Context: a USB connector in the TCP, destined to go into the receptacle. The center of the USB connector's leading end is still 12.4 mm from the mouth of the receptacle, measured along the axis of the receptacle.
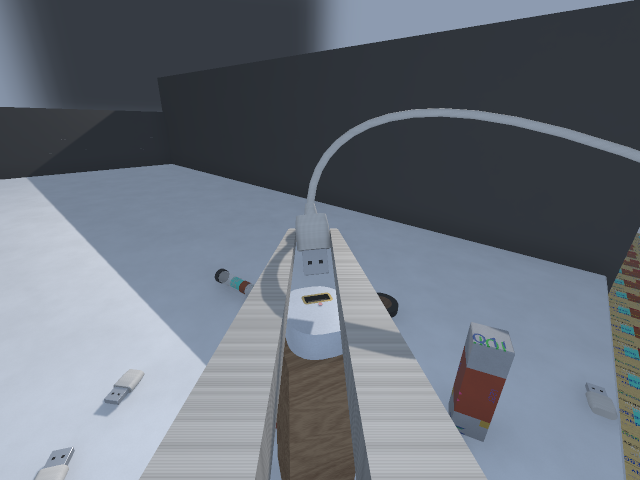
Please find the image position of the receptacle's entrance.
[317, 298]
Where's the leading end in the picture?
[316, 274]
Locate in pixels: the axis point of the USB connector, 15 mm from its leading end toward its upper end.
[313, 243]
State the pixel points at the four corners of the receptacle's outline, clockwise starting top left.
[303, 297], [327, 293], [330, 299], [306, 303]
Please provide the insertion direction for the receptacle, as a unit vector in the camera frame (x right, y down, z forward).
[-0.02, 0.93, 0.37]
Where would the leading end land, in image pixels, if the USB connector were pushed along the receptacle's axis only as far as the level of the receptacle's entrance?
[315, 296]
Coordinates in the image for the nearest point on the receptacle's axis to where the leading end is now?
[317, 276]
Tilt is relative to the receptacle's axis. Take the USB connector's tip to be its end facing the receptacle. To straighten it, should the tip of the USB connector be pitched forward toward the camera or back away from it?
The tip should be pitched back away from the camera.
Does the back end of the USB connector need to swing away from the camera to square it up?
No
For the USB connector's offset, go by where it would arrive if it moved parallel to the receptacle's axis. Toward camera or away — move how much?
1.9 mm toward the camera.
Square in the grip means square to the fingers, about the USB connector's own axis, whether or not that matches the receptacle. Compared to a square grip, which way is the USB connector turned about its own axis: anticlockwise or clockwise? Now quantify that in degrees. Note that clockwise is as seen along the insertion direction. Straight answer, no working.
1 degree clockwise
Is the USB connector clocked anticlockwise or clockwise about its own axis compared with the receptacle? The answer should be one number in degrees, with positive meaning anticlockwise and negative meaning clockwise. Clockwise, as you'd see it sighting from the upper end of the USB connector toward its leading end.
-16
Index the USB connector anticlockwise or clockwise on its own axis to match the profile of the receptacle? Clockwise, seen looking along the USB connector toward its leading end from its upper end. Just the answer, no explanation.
anticlockwise
